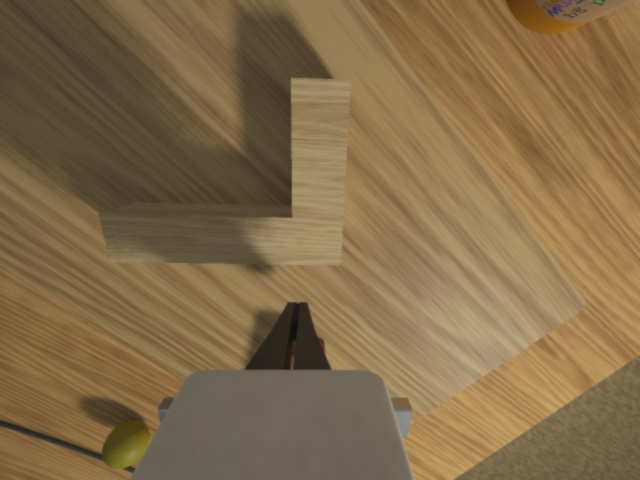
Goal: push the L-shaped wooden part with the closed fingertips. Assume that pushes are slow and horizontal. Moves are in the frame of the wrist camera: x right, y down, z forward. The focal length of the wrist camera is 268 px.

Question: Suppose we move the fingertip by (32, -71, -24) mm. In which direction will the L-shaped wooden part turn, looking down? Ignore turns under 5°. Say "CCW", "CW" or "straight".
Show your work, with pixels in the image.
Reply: The push goes from (297, 311) to (352, 193).
In the image, it goes mostly up.
The center of mass is at (260, 207).
The push's line passes right of the center of mass.
Pushing up, right of the center of mass, turns it counterclockwise.
Answer: CCW

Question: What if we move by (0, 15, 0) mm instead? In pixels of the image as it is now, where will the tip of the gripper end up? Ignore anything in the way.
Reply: (297, 334)

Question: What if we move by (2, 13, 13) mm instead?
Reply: (301, 324)

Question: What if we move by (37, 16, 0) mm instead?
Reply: (354, 335)
